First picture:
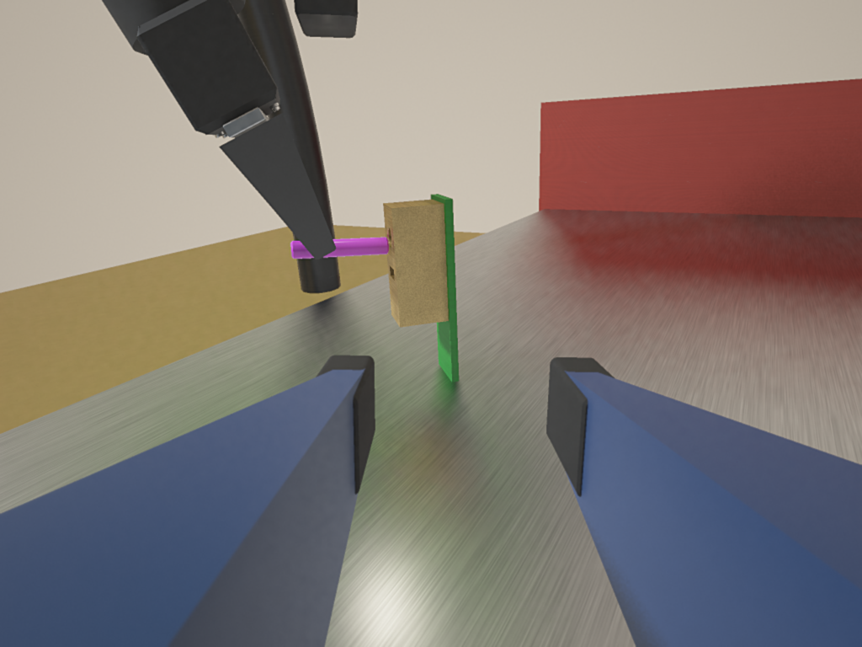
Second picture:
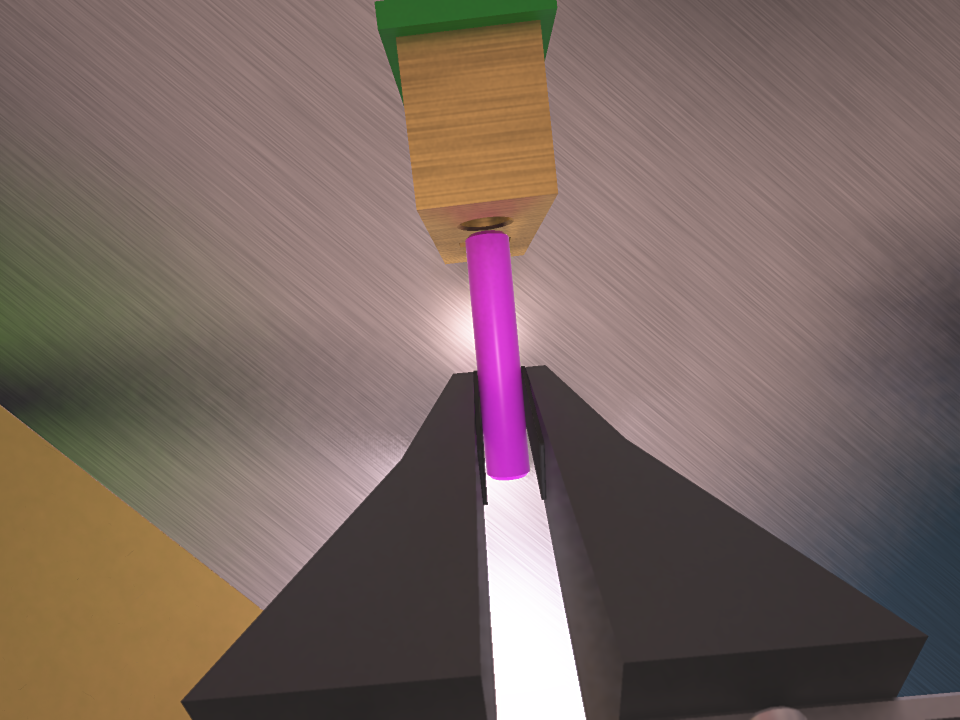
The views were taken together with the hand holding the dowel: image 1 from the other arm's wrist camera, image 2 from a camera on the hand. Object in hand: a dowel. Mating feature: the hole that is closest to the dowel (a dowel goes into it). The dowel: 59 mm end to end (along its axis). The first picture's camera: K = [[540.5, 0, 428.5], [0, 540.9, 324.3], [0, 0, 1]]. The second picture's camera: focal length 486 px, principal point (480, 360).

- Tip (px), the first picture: (387, 245)
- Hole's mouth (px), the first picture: (389, 237)
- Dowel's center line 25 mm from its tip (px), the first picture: (347, 247)
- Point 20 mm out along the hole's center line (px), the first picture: (357, 240)
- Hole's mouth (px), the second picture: (485, 224)
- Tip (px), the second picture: (486, 235)
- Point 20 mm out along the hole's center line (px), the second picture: (495, 310)
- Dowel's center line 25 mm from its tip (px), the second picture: (496, 337)
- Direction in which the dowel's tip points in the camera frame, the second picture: [-0.09, -1.00, -0.01]
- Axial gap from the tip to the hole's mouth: 1.5 mm
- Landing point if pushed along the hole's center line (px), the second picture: (485, 228)
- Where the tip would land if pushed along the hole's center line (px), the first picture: (390, 245)
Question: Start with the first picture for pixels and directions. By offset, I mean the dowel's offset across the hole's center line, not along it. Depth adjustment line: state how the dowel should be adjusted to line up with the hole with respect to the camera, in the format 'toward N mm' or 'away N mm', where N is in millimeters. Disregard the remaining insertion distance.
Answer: toward 0.9 mm
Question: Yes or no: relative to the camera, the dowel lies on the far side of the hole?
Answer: Yes
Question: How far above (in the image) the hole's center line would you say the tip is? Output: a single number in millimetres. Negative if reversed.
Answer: -5.2
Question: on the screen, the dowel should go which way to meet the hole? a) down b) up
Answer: b
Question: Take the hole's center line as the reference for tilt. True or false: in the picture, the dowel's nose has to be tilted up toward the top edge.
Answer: True
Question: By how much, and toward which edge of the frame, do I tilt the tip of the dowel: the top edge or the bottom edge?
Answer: 3.1° toward the top edge
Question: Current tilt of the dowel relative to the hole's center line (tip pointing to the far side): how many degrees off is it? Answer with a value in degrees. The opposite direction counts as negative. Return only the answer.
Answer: -0.7
